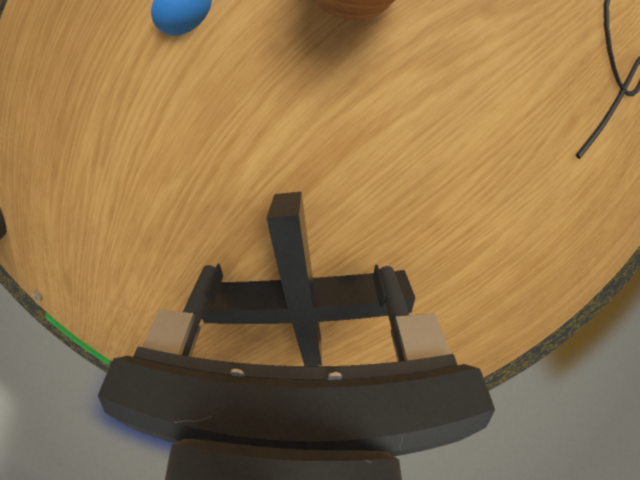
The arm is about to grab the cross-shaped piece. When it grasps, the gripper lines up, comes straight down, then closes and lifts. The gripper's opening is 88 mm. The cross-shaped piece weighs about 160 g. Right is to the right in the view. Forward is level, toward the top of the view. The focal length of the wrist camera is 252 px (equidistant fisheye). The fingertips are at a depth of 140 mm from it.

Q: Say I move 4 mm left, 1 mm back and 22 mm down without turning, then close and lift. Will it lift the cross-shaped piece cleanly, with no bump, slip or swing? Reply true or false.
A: true
